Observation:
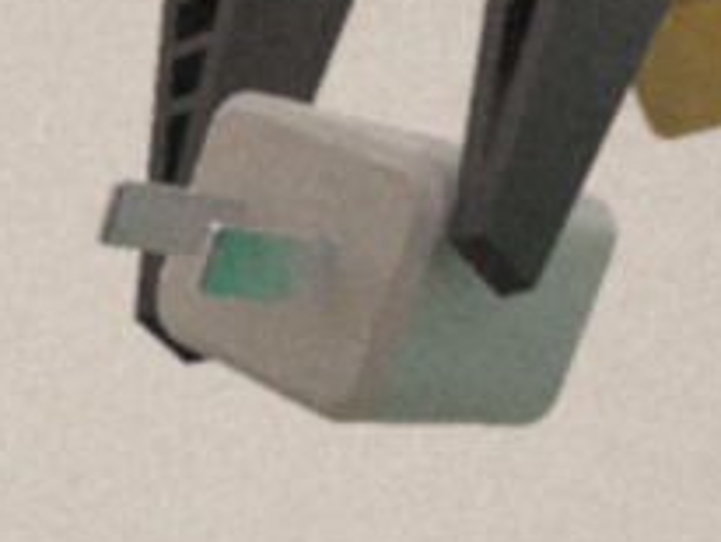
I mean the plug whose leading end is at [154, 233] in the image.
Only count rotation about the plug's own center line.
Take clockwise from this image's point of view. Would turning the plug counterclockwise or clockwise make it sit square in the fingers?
counterclockwise

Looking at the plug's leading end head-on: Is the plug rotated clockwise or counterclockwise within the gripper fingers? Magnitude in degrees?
clockwise, 31°

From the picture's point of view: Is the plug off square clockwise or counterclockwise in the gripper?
clockwise

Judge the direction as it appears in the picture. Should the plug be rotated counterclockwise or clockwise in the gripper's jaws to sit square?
counterclockwise
